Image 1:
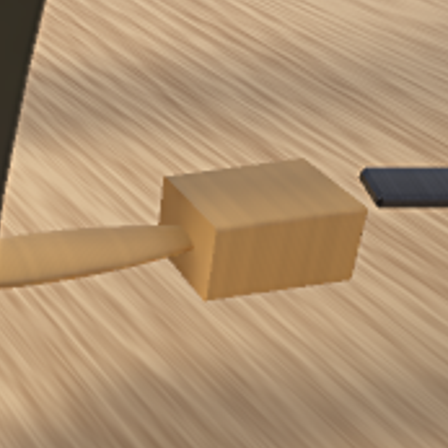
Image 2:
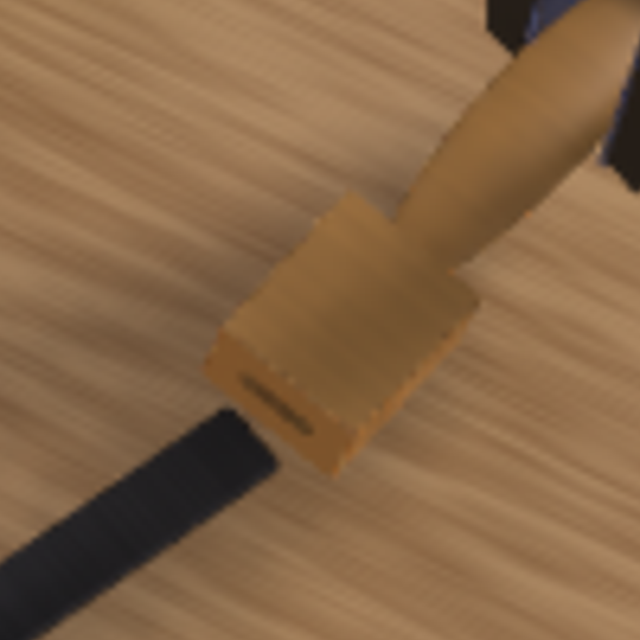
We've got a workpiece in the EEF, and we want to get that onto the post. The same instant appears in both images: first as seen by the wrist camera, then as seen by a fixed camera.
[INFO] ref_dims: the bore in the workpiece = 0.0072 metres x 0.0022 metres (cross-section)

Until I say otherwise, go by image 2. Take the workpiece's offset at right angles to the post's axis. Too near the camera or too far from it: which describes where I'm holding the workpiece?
Too far from it.

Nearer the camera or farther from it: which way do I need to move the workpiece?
Nearer the camera.

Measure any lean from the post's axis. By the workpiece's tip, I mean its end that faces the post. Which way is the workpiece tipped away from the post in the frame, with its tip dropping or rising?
dropping

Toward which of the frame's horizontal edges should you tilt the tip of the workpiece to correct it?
Toward the top edge

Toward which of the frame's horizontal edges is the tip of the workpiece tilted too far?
Toward the bottom edge

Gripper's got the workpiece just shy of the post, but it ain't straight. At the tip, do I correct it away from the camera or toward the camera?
Away

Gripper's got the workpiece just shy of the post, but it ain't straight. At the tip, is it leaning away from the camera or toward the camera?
Toward

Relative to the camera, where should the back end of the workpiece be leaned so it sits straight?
Toward the camera

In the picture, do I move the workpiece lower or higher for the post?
Move it lower in the picture.

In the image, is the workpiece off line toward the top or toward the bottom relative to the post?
Toward the top
